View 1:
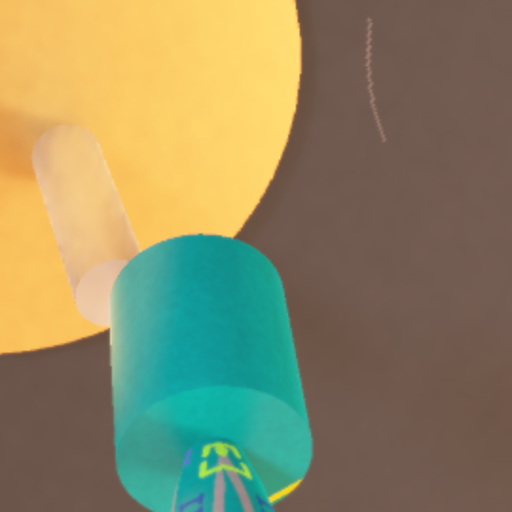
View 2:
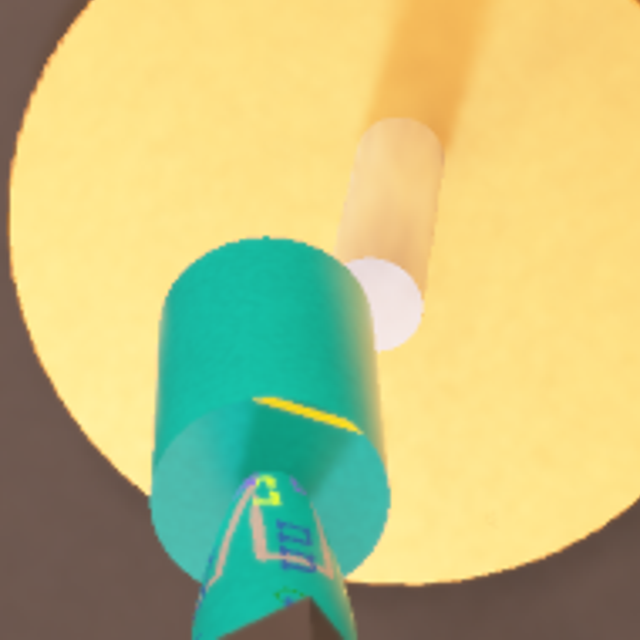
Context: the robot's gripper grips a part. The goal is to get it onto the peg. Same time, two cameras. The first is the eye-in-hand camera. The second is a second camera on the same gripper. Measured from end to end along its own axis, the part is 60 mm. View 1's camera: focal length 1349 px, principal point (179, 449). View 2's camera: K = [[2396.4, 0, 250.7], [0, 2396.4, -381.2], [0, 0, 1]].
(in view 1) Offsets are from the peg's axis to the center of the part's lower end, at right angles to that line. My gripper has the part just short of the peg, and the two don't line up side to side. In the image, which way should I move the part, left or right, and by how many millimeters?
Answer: Left, 7.4 mm

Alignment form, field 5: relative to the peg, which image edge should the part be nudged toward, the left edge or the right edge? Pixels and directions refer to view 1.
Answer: Left edge

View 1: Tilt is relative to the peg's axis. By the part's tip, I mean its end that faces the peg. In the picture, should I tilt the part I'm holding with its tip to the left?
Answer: Yes

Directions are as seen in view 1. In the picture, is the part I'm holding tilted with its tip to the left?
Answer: No

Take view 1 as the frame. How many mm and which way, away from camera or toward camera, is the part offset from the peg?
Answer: 3.1 mm toward the camera.
